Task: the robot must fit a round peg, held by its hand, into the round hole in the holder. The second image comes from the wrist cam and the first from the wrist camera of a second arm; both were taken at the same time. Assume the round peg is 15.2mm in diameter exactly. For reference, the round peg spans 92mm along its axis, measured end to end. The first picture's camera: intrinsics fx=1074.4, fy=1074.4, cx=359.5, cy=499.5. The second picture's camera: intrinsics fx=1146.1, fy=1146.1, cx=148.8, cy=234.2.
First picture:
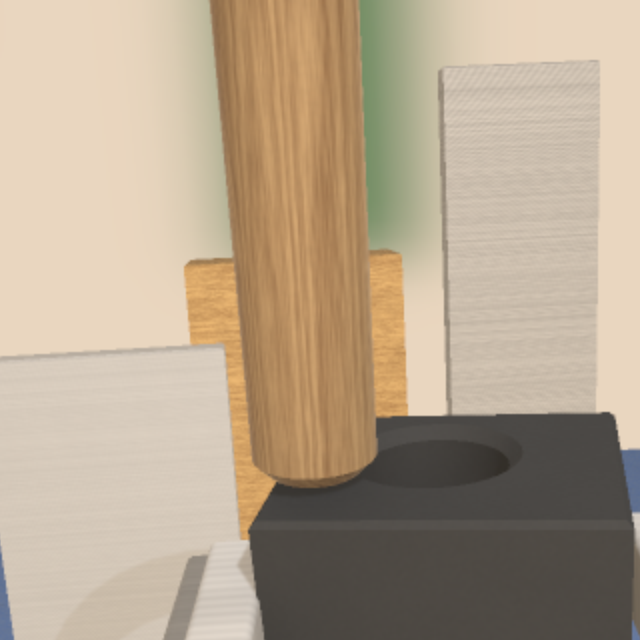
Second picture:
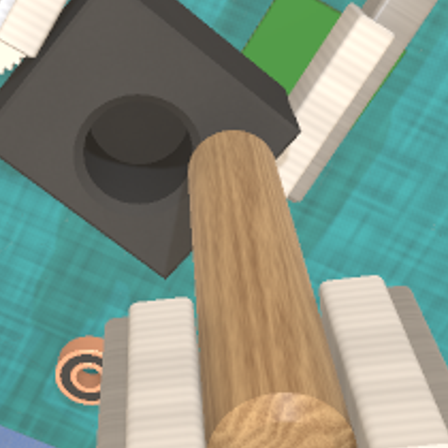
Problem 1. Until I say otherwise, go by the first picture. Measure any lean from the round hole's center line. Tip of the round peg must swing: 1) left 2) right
2
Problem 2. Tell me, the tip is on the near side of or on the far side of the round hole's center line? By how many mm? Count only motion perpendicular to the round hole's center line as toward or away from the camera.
near side, 7 mm
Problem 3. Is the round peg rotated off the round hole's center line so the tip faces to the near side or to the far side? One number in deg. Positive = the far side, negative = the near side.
1
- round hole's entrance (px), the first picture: (433, 453)
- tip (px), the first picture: (315, 469)
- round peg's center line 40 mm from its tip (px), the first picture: (292, 123)
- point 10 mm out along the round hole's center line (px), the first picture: (429, 378)
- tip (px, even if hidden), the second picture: (231, 168)
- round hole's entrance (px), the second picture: (138, 156)
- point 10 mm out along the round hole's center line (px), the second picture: (137, 177)
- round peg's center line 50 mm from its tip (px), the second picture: (252, 290)
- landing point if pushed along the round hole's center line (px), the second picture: (231, 165)
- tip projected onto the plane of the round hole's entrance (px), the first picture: (316, 481)
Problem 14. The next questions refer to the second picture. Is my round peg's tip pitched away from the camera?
Yes.
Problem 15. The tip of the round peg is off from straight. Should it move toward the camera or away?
toward
